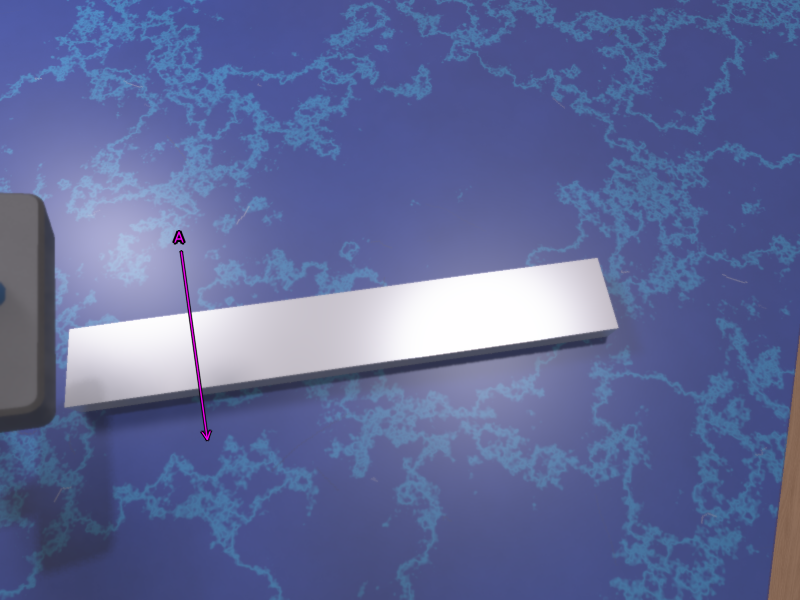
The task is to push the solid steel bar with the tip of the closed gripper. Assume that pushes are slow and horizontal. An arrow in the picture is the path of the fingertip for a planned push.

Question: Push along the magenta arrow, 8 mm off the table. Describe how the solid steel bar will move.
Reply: It slides, and turns counterclockwise by about 25° (seen from above).
